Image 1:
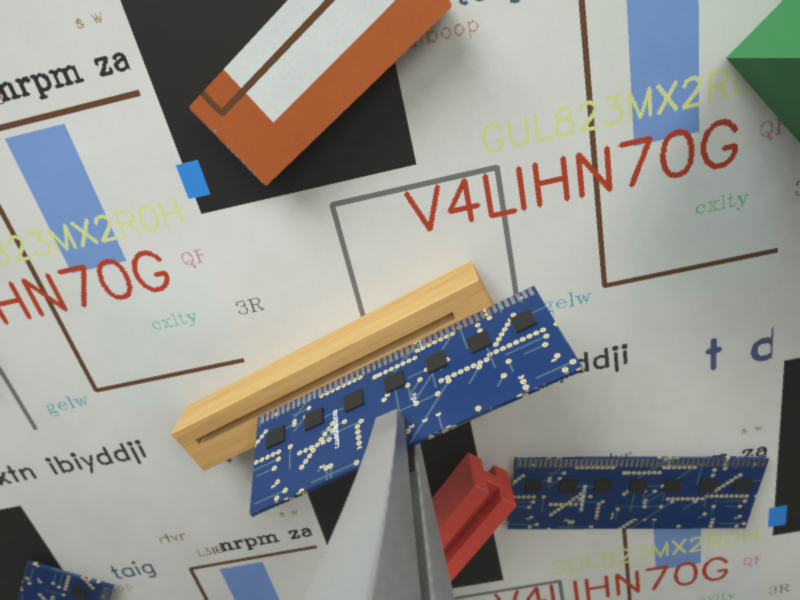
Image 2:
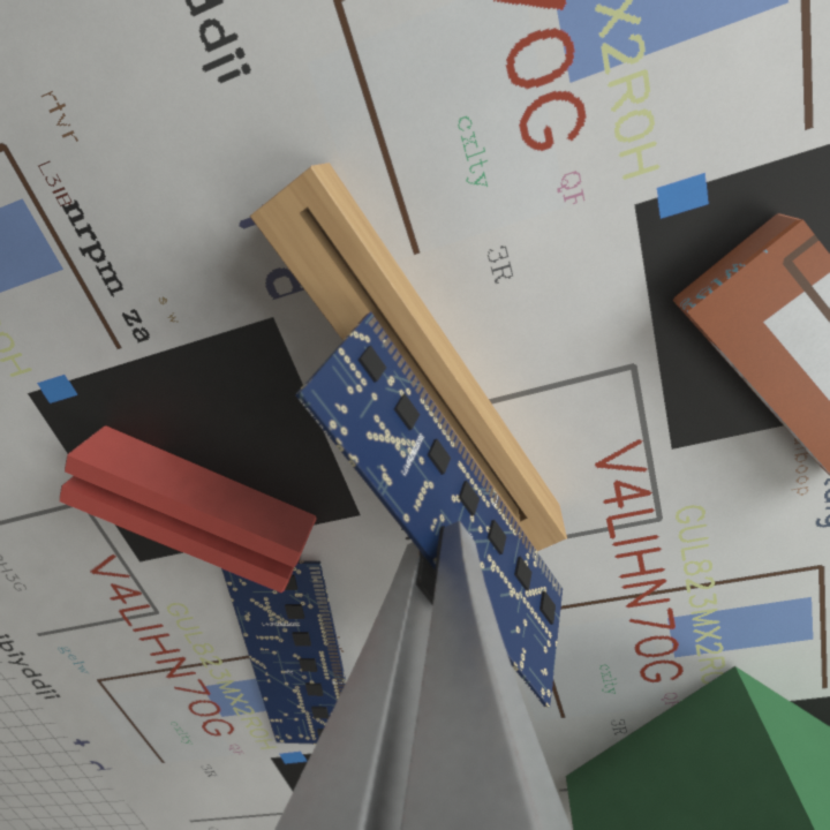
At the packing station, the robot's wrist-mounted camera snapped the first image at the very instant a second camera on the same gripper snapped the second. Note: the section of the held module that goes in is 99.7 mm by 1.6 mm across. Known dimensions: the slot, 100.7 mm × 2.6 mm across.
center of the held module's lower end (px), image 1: (390, 355)
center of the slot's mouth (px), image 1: (319, 382)
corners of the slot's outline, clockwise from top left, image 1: (199, 437), (447, 314), (451, 320), (203, 442)
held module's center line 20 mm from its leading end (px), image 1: (399, 400)
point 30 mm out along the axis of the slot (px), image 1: (306, 438)
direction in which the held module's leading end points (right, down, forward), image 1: [-0.14, -0.58, 0.80]
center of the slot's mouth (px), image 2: (425, 382)
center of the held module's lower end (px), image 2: (475, 466)
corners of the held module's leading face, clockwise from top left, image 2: (372, 322), (377, 320), (559, 582), (554, 583)
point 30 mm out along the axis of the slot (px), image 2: (413, 438)
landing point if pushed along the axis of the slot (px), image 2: (475, 460)
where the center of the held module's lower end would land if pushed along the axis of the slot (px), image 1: (390, 351)
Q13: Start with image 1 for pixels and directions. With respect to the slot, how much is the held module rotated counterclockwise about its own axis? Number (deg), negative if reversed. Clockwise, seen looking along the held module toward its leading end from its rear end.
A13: -1
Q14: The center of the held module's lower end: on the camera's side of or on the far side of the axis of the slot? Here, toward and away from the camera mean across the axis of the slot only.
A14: camera's side
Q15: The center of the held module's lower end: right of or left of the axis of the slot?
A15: right
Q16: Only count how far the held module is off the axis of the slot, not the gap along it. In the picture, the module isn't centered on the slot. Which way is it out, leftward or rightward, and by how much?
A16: Rightward, 22 mm
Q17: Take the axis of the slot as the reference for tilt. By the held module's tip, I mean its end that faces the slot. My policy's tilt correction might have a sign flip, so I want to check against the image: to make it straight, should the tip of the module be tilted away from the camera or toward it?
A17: The tip should be tilted away from the camera.
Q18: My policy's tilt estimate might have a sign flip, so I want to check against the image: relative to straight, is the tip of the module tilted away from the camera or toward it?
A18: The tip is tilted toward the camera.
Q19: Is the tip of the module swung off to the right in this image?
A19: No.
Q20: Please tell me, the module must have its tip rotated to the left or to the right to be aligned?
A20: To the right.
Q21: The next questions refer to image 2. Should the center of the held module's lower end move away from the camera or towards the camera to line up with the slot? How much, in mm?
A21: 22 mm towards
